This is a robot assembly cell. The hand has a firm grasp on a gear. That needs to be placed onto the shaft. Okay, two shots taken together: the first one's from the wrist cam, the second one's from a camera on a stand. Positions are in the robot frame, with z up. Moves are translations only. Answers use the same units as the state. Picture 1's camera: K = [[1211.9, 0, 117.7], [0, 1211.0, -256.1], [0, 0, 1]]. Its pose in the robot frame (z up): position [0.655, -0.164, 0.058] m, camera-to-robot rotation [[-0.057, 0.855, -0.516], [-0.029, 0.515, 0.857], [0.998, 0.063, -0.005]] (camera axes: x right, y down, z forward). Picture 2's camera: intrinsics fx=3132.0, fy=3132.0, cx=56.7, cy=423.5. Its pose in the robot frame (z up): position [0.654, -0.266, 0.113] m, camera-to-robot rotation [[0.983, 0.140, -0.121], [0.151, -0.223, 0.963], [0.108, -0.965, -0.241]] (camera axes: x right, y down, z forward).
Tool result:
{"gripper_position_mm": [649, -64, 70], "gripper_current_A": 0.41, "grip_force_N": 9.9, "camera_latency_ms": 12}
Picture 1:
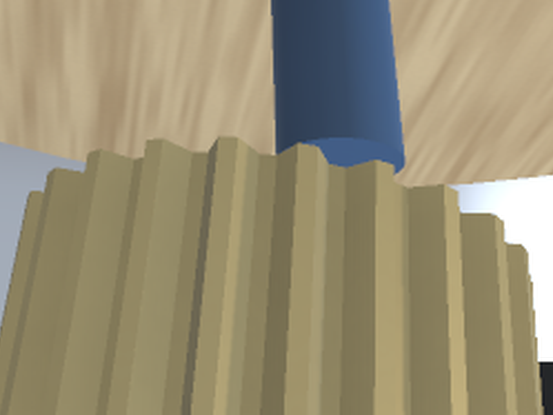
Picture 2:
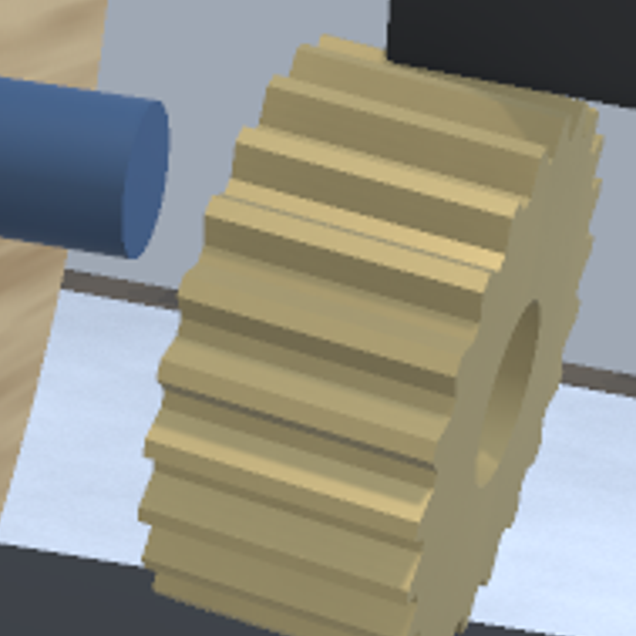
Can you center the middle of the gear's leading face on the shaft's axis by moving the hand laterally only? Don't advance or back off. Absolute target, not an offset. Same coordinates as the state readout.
[650, -59, 77]
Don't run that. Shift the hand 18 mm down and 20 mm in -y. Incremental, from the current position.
[0, -20, -18]
